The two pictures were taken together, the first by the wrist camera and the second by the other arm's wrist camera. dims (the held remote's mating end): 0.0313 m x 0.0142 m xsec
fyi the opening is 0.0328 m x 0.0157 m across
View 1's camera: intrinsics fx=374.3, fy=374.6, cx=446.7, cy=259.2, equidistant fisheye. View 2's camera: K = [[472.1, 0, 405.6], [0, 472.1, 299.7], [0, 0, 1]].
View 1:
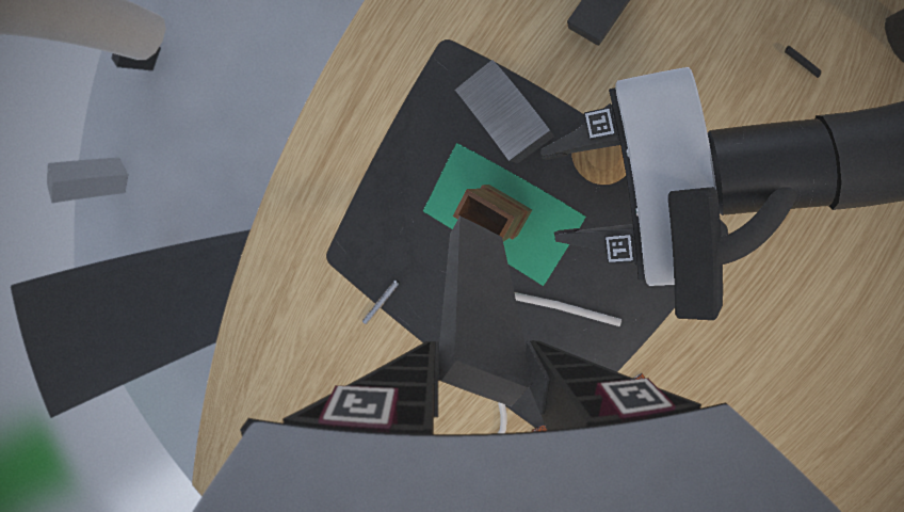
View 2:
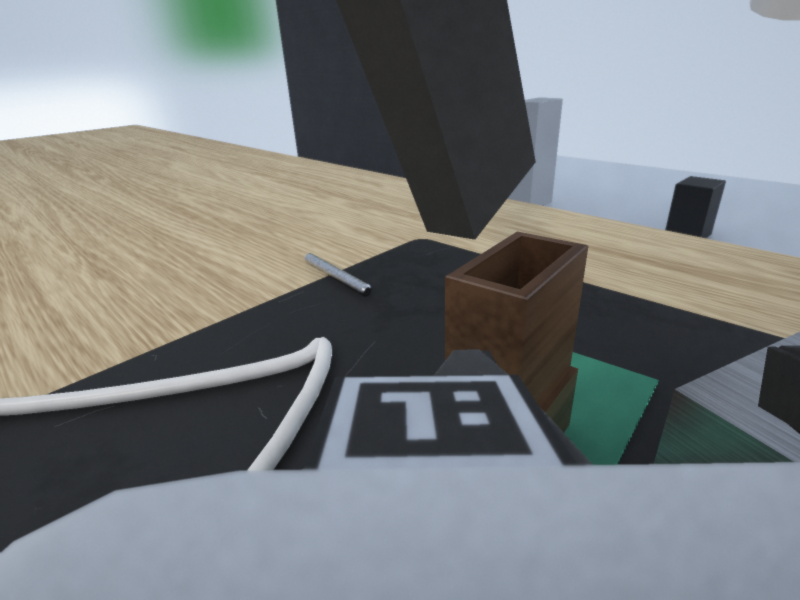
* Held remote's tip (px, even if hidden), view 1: (476,234)
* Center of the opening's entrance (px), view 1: (482,216)
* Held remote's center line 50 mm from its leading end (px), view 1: (478,270)
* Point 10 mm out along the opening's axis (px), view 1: (478,218)
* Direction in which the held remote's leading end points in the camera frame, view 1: [0.04, -0.44, 0.89]
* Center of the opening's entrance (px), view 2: (520,259)
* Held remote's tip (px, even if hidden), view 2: (483,200)
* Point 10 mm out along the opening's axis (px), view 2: (523,223)
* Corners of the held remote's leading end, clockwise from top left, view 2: (491,167), (529,169), (474,239), (436,233)
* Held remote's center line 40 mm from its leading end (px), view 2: (438,36)
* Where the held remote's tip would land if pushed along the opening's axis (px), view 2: (481,257)
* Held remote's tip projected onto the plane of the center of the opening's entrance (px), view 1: (482,231)

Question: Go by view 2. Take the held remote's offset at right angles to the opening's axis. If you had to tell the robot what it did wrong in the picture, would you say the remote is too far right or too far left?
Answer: I'd say it's too far left.

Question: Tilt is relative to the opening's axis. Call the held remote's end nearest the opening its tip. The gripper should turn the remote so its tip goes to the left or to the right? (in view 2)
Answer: So the tip goes to the left.

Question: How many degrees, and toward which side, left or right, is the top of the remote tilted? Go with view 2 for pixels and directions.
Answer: 14 degrees, left

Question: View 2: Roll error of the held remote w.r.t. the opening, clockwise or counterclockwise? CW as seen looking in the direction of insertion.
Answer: Clockwise

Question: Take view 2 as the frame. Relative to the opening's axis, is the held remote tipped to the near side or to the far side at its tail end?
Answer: Near side

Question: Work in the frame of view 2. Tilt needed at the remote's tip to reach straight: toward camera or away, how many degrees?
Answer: Toward, 19°

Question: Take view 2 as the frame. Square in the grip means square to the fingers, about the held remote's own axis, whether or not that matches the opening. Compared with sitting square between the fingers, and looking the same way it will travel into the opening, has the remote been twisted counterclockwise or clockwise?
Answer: clockwise
